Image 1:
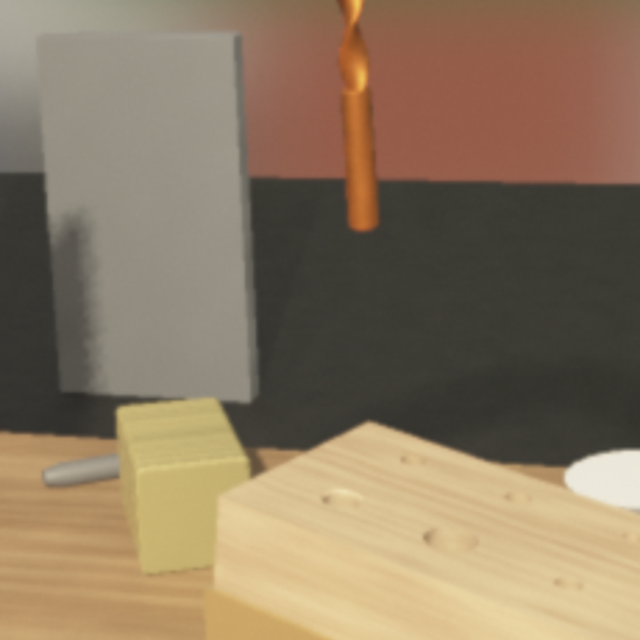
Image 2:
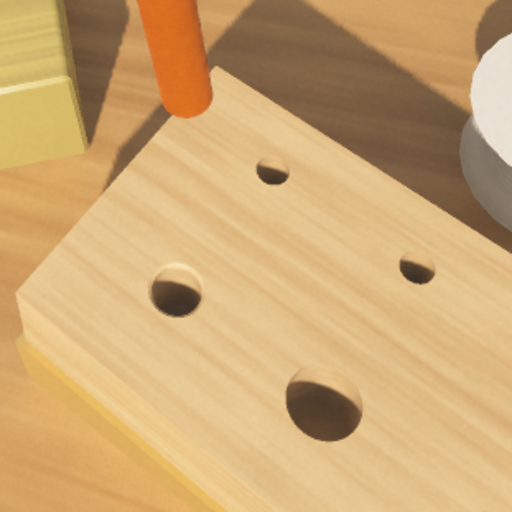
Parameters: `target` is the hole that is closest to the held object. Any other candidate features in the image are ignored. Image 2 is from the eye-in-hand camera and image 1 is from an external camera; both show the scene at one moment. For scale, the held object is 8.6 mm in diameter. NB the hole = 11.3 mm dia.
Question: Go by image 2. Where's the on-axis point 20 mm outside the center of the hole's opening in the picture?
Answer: [178, 252]
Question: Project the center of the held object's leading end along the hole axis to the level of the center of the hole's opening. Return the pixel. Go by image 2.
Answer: [177, 293]
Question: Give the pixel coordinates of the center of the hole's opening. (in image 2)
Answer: [176, 290]
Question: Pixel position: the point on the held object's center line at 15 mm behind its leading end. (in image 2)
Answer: [177, 50]
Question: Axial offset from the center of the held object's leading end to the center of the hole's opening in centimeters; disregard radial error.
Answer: 8.44 cm
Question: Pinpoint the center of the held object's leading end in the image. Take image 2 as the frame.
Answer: [187, 97]
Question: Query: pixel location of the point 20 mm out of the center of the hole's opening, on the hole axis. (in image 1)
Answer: [347, 436]
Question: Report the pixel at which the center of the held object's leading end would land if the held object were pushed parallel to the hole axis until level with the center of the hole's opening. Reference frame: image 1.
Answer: [342, 500]
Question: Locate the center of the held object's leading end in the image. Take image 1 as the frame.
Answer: [364, 226]
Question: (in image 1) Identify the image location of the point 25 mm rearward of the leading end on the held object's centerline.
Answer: [358, 141]
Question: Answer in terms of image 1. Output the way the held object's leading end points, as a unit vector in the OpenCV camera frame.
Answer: [0.06, 0.95, 0.30]
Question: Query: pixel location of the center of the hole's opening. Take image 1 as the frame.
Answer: [342, 498]
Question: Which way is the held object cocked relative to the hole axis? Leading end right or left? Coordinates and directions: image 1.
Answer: Right
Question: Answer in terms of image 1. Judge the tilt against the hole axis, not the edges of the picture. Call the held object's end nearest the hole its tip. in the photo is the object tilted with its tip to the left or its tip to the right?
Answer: right
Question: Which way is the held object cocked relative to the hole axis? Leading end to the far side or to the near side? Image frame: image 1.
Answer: Far side
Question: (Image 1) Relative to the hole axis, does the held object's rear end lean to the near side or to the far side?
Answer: Near side
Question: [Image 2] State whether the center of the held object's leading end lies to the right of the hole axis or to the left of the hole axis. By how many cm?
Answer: 0.02 cm right
